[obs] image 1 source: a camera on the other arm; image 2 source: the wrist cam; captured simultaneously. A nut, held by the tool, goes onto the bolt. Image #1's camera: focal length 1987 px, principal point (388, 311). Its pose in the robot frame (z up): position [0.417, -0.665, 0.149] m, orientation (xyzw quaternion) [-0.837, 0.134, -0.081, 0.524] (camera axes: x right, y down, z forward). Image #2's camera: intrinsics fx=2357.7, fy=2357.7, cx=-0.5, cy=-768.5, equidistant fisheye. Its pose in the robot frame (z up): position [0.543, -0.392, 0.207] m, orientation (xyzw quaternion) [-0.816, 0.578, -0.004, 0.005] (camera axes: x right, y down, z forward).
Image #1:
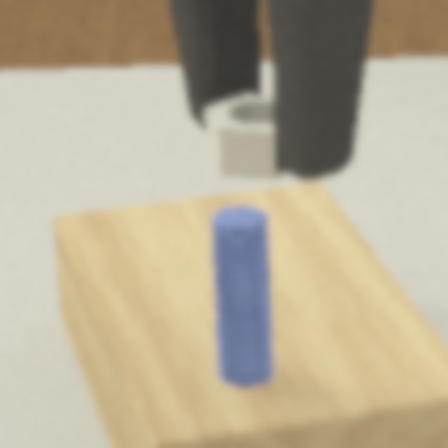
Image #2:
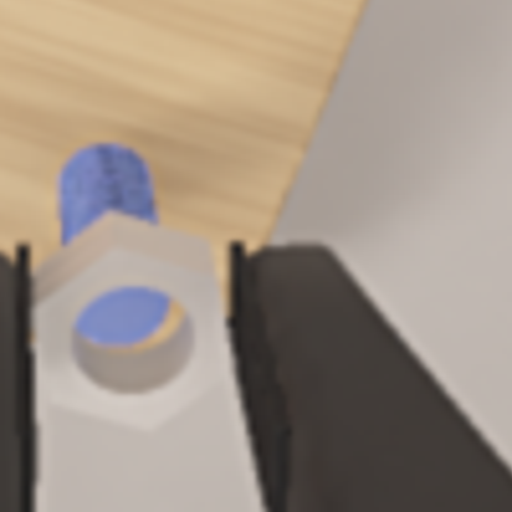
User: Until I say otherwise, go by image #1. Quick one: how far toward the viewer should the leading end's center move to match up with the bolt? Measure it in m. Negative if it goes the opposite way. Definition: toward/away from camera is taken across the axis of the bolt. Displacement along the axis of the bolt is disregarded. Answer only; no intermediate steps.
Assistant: 0.0017

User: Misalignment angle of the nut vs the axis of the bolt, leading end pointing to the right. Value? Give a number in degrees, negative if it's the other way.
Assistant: 0
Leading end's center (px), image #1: (260, 161)
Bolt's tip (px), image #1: (239, 216)
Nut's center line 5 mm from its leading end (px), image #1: (259, 125)
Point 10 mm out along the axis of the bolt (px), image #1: (236, 145)
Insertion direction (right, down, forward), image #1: [0.00, 0.90, 0.44]
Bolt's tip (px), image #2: (118, 302)
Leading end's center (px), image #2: (127, 300)
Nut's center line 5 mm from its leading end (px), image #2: (131, 329)
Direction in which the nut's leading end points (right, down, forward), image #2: [0.00, 0.01, 1.00]
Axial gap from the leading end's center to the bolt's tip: 0.0070 m
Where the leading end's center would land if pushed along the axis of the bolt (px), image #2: (122, 260)
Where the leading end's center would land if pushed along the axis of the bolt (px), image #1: (262, 210)
